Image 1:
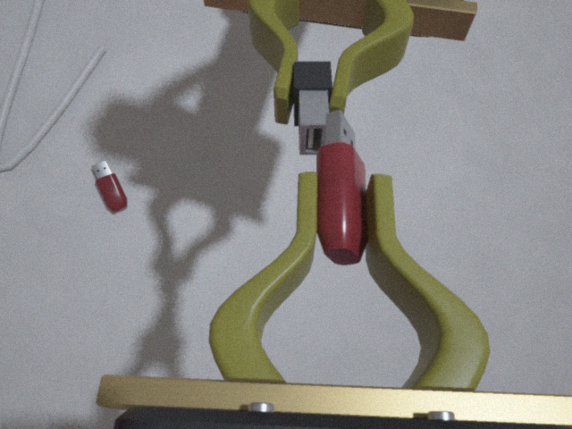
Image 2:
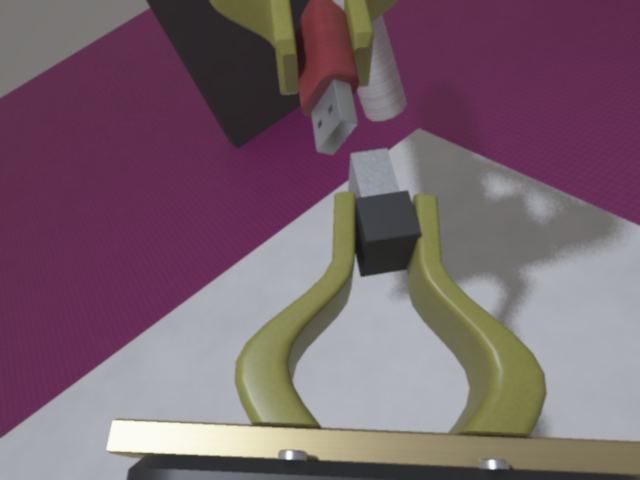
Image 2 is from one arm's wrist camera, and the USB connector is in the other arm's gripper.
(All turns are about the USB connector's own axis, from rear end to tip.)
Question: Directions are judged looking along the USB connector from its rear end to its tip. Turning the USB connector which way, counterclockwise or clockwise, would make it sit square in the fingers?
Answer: clockwise
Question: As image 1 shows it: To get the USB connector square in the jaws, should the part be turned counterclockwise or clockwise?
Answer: clockwise
